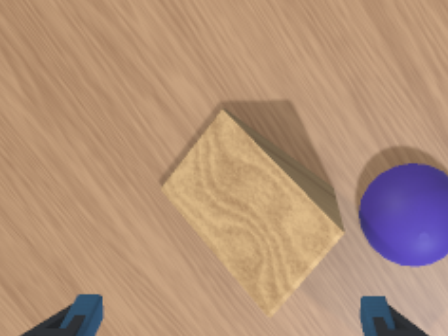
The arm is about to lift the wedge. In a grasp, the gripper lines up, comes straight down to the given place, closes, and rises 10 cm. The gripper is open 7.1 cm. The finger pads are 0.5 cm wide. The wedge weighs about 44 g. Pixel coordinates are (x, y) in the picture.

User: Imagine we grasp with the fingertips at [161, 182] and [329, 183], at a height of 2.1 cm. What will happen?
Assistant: It slips out of the fingers as they lift.
